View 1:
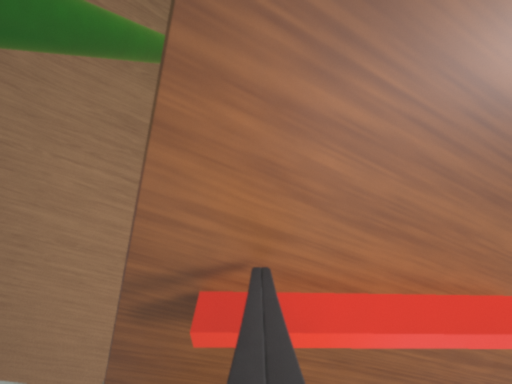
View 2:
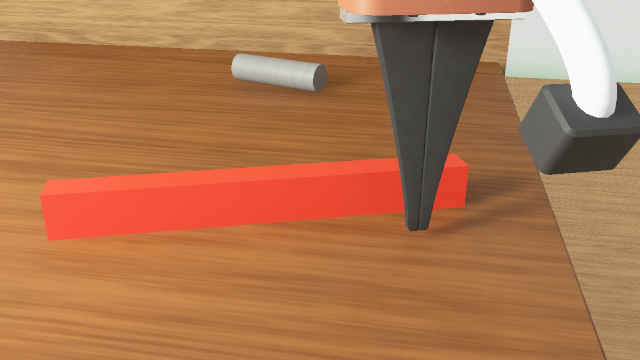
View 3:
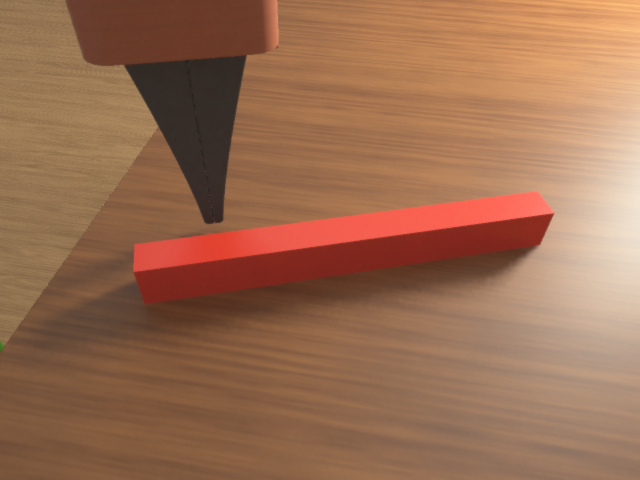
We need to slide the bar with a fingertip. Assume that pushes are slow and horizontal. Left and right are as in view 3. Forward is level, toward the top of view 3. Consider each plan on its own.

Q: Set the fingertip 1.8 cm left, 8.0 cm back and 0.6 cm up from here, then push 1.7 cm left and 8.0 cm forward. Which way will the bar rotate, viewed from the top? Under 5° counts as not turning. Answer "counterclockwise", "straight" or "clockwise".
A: clockwise

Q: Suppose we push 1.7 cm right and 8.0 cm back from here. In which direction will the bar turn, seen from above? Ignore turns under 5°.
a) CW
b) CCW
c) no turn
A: b

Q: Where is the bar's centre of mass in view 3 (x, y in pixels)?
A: (351, 244)
